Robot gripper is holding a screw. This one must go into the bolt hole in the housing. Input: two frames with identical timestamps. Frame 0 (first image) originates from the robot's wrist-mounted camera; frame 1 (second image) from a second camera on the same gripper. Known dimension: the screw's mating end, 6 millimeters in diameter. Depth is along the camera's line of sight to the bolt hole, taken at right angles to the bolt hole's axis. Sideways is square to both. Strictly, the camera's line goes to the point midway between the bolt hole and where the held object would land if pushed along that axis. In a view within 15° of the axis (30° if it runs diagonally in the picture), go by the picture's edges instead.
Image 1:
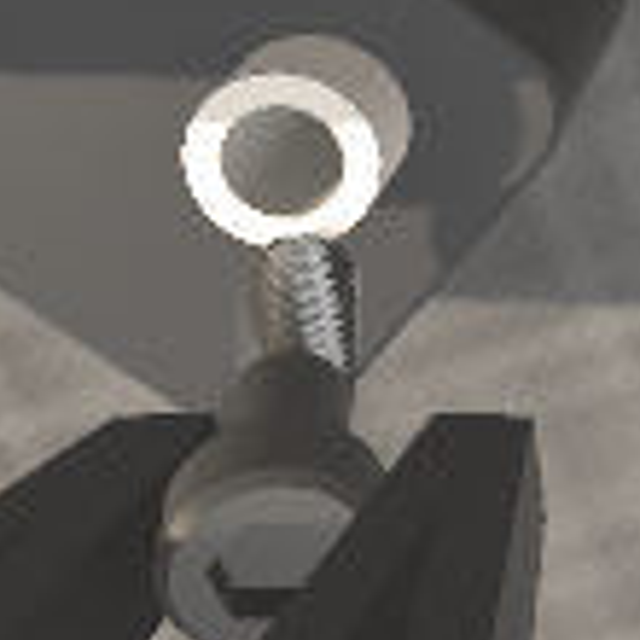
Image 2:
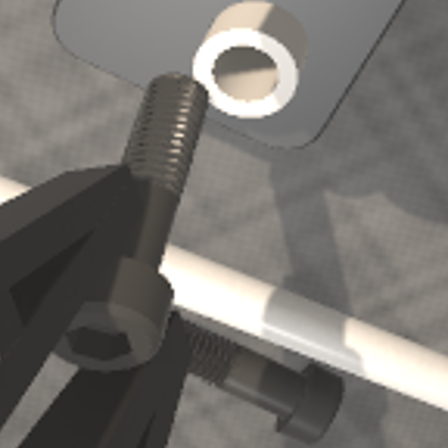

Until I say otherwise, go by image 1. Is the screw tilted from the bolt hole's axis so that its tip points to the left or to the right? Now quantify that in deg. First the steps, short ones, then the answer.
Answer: Tip at [299, 283]
20 mm back along its center line: [281, 480]
If it were straight, that would be at [160, 477]
The difference has a component of 113.9 px to the right
At about 23.1 px/mm, that's 113.9 / 23.1 = 4.9 mm
Its tail end leans asin(4.9 / 20) = 14° that way, so its tip points to the left
So: Left, 14°

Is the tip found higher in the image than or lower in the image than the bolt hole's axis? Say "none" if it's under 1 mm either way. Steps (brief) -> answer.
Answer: Tip at [299, 283], bolt hole at [282, 162]
Gap along the axis ≈ 0.8 mm
Pushed straight in, it lands at [303, 276]
Its miss has a component of 115.0 px toward the bottom of the picture
Scale that way ≈ 17.72 px/mm
Offset = 115.0 / 17.72 = 6.5 mm
So: Lower

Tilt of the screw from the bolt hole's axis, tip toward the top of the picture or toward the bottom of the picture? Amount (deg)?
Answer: Up, 2°

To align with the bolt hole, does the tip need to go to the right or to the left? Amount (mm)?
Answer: Left, 0.4 mm
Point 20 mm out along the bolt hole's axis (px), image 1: [139, 337]
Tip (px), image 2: [178, 93]
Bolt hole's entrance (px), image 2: [245, 74]
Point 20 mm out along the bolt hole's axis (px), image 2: [189, 198]
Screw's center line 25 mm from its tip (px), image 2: [107, 316]
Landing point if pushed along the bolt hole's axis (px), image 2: [181, 88]

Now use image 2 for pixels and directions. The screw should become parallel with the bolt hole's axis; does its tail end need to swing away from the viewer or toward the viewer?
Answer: Toward
